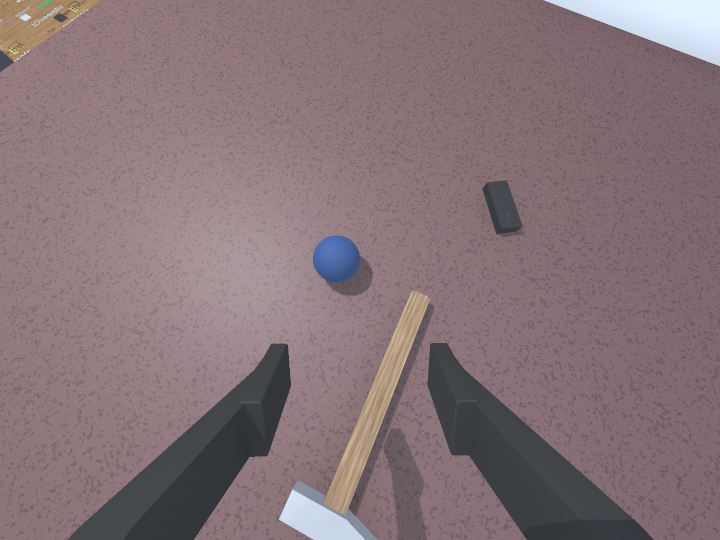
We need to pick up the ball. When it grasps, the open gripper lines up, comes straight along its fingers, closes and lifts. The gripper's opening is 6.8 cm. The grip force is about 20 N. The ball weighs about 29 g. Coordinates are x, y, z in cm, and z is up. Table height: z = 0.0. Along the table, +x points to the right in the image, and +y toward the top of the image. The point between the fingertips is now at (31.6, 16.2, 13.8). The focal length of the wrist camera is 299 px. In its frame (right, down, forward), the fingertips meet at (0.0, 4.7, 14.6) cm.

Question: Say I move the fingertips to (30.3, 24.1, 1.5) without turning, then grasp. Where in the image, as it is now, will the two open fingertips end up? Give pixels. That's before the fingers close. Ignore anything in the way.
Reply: (310, 283) and (380, 282)

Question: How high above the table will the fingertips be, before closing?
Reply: 1.5 cm

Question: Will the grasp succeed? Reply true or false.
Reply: false
